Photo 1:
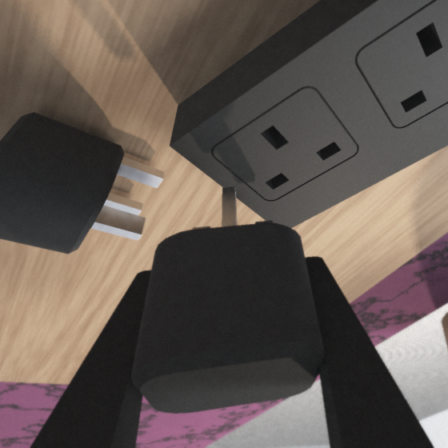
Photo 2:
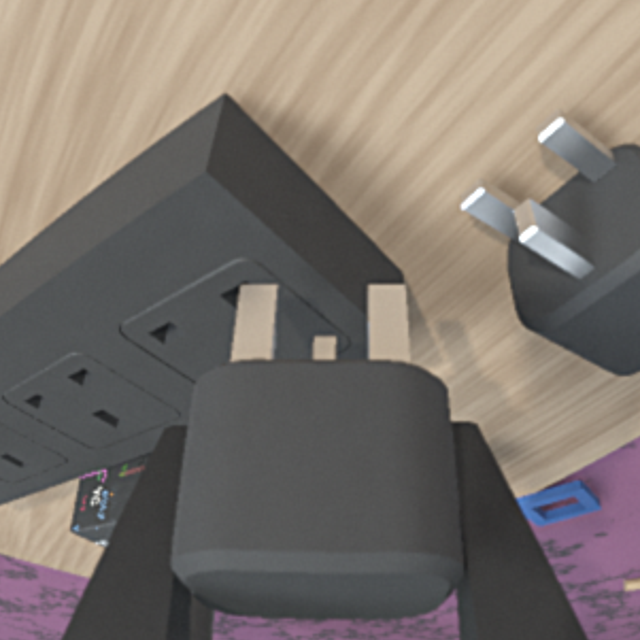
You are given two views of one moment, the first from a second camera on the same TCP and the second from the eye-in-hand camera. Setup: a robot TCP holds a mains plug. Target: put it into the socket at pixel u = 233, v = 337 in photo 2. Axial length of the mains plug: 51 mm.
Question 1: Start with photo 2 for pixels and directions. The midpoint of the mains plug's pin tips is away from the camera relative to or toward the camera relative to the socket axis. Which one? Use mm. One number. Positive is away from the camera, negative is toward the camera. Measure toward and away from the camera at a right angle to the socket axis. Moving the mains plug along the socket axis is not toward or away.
-19.2

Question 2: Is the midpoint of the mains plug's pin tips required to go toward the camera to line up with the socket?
no

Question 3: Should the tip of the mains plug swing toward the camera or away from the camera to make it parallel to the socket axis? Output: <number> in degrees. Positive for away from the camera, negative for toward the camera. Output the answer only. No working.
0

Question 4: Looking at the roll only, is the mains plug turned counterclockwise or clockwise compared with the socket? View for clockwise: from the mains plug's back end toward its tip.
clockwise

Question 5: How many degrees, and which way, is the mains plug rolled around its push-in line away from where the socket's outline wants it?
36° clockwise.

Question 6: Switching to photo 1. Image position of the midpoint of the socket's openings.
[287, 151]

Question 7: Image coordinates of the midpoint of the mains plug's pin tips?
[231, 209]

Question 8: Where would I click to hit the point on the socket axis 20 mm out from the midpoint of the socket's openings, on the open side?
[297, 195]

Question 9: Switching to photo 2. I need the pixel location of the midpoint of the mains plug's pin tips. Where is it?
[324, 323]

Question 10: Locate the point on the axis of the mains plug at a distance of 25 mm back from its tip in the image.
[321, 444]

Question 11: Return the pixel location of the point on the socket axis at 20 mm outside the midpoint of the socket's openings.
[223, 418]

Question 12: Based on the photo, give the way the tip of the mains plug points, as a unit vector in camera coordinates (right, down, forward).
[-0.01, -0.77, 0.64]

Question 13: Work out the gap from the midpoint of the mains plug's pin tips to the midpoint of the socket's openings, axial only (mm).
9.0 mm

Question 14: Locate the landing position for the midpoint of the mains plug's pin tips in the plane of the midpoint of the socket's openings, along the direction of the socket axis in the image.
[325, 286]

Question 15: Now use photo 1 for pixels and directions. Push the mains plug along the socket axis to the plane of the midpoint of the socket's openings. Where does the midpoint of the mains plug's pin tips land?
[231, 190]
